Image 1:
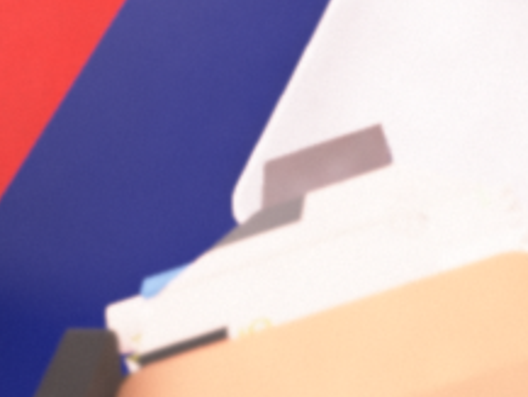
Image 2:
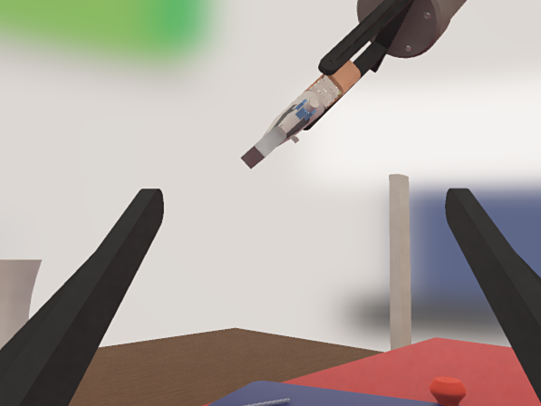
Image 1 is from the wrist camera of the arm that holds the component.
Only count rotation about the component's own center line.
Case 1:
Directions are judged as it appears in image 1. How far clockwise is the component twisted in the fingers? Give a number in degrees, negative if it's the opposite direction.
-19

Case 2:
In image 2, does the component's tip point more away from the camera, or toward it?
toward
